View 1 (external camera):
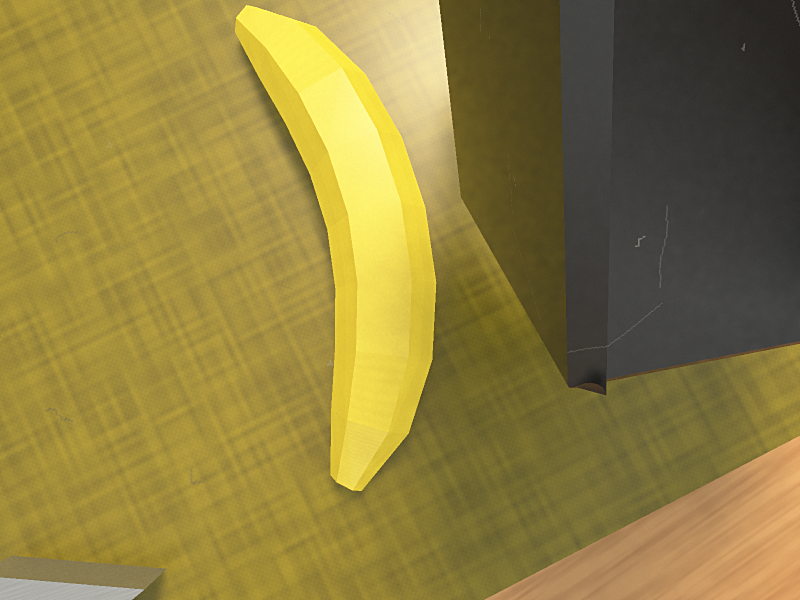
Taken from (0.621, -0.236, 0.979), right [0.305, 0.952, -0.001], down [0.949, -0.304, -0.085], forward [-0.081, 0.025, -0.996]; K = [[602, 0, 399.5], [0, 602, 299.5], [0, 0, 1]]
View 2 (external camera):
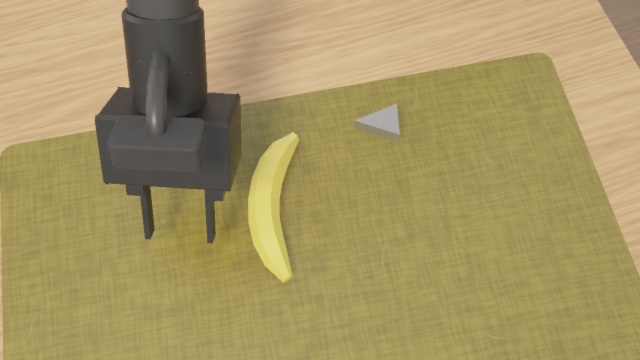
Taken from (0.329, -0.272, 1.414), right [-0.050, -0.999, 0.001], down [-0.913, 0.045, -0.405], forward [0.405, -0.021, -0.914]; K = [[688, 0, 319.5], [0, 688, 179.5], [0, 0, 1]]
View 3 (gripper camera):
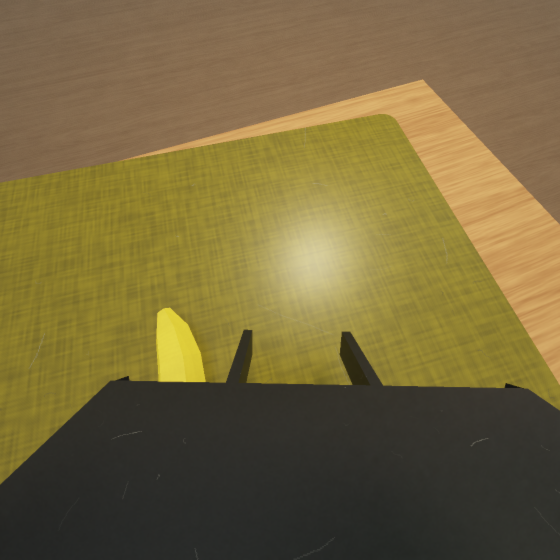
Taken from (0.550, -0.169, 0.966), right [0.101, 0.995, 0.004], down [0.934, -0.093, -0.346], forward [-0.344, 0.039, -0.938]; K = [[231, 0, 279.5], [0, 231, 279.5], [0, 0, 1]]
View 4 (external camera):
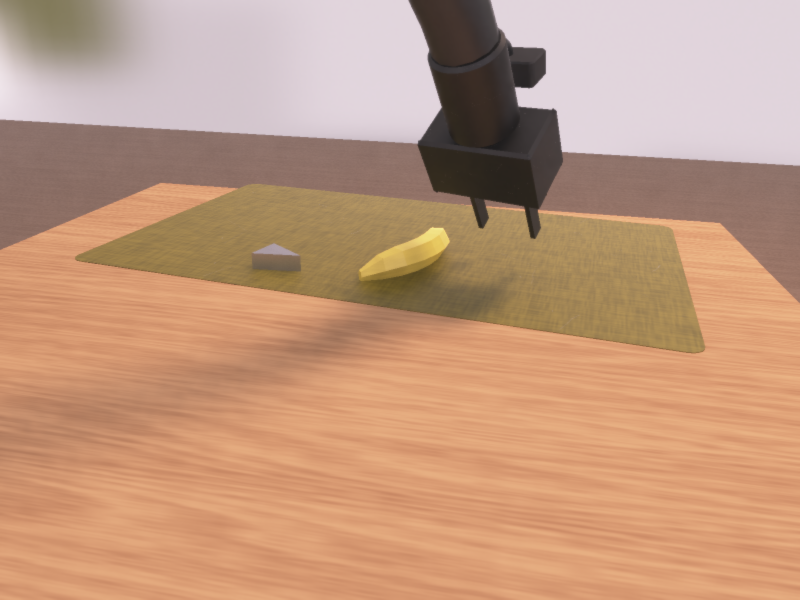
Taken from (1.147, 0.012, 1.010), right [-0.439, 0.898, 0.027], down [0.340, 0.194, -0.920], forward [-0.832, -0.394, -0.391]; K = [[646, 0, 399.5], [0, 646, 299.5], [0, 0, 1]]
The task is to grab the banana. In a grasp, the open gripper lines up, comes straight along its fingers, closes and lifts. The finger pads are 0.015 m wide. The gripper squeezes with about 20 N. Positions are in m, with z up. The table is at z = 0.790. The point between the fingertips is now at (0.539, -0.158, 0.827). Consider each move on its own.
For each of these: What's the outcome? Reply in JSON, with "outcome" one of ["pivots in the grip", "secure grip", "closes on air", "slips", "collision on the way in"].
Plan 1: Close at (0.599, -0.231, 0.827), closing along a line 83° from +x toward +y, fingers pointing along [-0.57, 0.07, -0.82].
{"outcome": "closes on air"}
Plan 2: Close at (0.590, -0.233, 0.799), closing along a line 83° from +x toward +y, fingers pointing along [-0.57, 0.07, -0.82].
{"outcome": "secure grip"}
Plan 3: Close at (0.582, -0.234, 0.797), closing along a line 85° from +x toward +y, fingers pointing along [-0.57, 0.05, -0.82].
{"outcome": "secure grip"}
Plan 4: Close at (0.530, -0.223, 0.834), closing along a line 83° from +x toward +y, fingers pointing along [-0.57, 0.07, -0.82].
{"outcome": "closes on air"}
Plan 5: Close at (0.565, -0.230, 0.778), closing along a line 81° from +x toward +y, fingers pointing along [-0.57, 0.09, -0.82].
{"outcome": "collision on the way in"}
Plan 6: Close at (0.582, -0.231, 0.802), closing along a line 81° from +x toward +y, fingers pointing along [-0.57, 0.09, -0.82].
{"outcome": "secure grip"}
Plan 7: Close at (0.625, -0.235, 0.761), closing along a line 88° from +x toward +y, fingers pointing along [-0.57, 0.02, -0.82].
{"outcome": "collision on the way in"}
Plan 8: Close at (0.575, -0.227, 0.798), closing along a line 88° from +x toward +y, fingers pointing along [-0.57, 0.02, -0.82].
{"outcome": "secure grip"}
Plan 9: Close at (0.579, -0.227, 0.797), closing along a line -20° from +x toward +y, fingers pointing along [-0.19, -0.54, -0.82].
{"outcome": "collision on the way in"}
